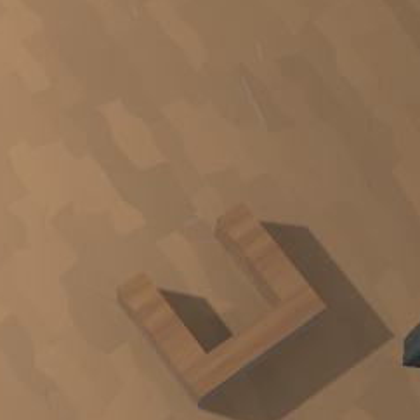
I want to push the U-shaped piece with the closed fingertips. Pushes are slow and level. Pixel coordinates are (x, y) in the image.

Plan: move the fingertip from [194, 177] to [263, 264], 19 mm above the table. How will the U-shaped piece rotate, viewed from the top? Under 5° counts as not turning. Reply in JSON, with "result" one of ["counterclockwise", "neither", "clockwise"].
{"result": "clockwise"}
